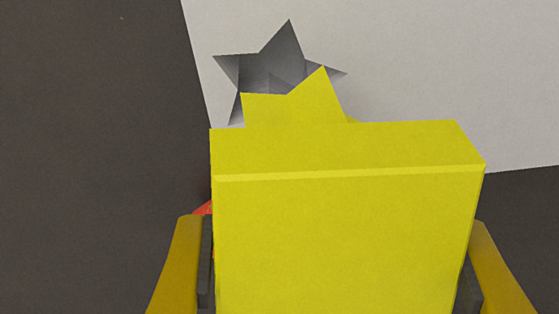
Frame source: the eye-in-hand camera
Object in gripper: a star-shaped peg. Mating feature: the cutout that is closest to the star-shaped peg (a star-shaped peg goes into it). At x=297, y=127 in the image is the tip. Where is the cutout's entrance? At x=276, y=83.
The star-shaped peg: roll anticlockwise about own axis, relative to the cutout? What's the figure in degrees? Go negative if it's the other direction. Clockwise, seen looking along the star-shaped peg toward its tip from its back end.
-10
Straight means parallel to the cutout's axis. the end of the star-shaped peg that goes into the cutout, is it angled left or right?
left
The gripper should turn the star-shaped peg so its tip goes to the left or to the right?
So the tip goes to the right.
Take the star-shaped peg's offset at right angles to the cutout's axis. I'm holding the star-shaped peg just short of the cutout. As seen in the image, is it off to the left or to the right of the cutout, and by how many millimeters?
To the right, 5.8 mm
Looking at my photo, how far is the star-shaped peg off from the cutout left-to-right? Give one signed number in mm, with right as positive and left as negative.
+5.8 mm
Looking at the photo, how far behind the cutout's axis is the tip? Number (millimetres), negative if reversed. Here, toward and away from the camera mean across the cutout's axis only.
6.0
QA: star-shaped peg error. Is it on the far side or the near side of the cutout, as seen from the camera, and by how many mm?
Far side, 6.0 mm
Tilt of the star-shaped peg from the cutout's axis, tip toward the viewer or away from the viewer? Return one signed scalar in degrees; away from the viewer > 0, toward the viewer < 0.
4
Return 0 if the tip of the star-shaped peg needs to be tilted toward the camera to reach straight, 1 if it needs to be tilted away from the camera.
0
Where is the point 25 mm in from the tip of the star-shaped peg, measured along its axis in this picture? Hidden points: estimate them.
x=309, y=172
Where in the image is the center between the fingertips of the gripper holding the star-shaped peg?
x=327, y=223
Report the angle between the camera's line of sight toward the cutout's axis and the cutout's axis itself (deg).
30
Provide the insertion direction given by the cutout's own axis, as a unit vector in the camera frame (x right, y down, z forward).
[0.06, -0.60, 0.80]
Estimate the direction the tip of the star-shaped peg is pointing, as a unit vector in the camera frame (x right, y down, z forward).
[-0.03, -0.54, 0.84]
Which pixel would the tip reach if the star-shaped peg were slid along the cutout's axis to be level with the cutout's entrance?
x=294, y=98
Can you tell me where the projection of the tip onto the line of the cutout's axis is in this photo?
x=277, y=112
